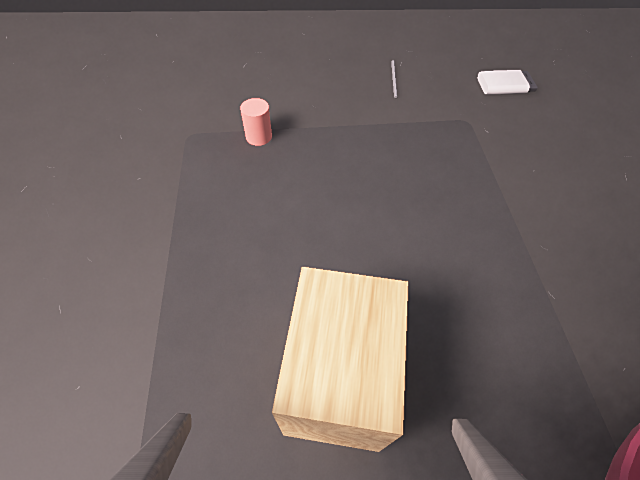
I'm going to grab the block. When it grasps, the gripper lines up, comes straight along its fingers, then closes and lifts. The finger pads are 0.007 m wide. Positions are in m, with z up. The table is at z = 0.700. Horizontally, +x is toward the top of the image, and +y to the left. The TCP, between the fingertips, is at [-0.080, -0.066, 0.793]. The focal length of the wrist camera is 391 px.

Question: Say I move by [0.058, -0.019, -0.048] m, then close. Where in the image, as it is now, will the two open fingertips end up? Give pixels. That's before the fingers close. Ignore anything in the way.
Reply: [273, 313] and [441, 316]

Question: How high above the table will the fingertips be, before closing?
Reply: 0.045 m

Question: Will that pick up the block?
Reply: Yes.
